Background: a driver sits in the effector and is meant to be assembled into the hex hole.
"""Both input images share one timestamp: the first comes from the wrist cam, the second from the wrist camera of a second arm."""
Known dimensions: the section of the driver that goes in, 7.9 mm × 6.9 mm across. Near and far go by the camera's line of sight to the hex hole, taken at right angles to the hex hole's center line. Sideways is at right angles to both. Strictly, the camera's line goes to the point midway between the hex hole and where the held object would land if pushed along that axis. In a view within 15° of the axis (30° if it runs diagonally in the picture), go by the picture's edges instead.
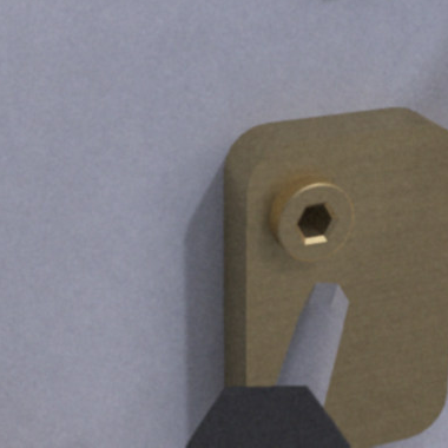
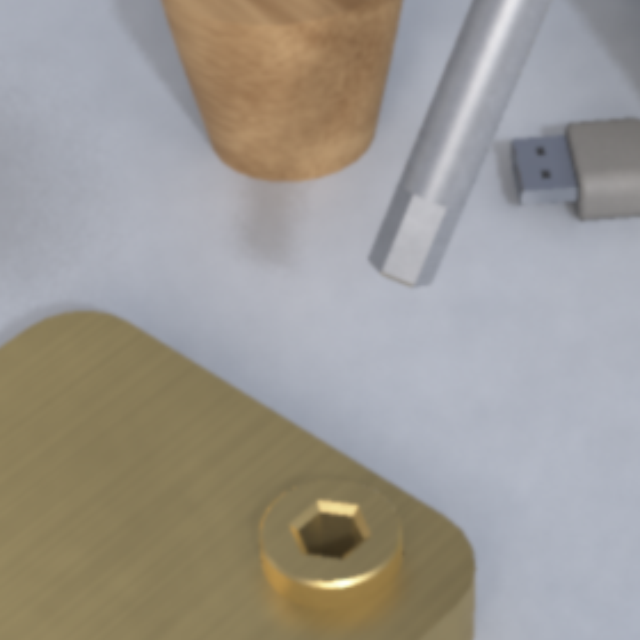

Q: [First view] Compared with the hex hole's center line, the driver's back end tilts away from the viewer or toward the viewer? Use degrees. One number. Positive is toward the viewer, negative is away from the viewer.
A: 26
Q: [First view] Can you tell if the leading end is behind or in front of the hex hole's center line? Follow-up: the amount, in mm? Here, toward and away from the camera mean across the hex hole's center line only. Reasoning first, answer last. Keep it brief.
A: The first view: leading end at (327, 299), hex hole at (316, 223)
The second view: leading end at (398, 274), hex hole at (330, 529)
Let g be the gap along the axis, d the offset away from the first view's camera, and s the offset downward in the first view
s ≈ 9.5 mm
In the first view it looks 10.6 mm out along the axis: 0.57 g + 0.82 d - 0.03 s = 10.6
In the second view it looks 9.6 mm across the axis (right is positive): -1.0 d + 0.03 s = 9.6
Solving: g = 32.5 mm, d = -9.3 mm
So: in front, 9.3 mm
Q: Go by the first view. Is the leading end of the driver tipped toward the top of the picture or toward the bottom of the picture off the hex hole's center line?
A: up
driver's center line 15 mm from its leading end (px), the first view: (316, 336)
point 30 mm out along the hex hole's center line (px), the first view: (384, 282)
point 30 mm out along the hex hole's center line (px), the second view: (319, 353)
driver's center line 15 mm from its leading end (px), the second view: (448, 153)
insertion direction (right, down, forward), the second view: [0.08, 0.68, 0.73]
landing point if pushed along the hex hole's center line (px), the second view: (401, 471)
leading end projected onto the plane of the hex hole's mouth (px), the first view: (258, 230)
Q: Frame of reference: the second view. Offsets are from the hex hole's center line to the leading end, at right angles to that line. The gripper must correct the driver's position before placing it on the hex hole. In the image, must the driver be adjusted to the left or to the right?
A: To the left
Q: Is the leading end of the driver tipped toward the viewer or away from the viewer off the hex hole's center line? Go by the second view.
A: toward
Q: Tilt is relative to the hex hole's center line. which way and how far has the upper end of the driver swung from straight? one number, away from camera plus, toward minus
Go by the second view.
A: +24°
